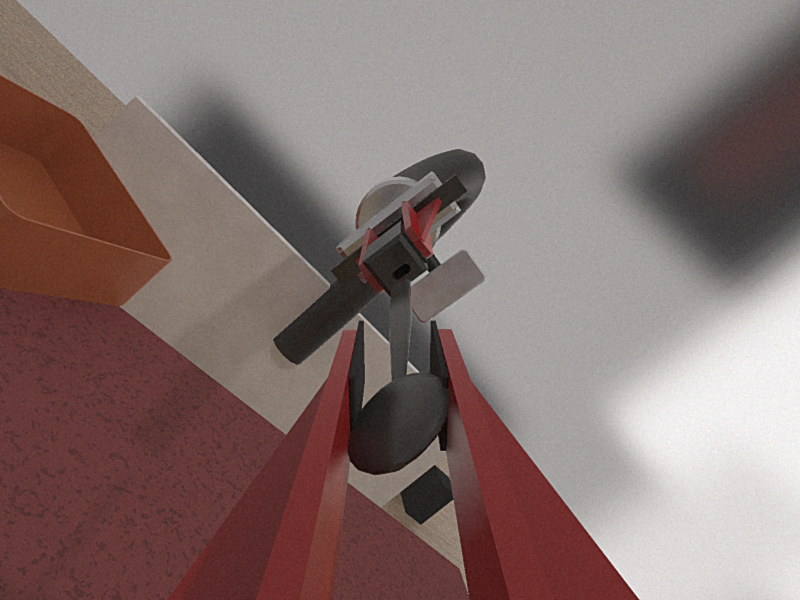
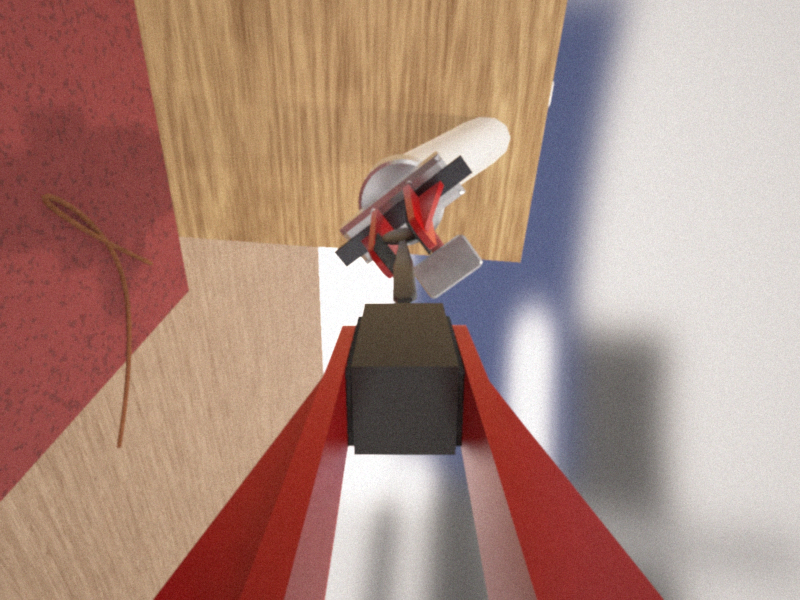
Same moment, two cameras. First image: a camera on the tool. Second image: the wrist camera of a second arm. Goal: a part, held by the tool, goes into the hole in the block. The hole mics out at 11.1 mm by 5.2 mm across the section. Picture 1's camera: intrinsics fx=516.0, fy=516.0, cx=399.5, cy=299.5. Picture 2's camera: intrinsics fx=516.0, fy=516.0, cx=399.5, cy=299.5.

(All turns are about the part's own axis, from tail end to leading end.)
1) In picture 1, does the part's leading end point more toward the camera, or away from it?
Away
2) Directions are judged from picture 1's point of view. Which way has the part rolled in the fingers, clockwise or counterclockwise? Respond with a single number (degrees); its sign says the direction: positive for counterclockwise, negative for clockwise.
28
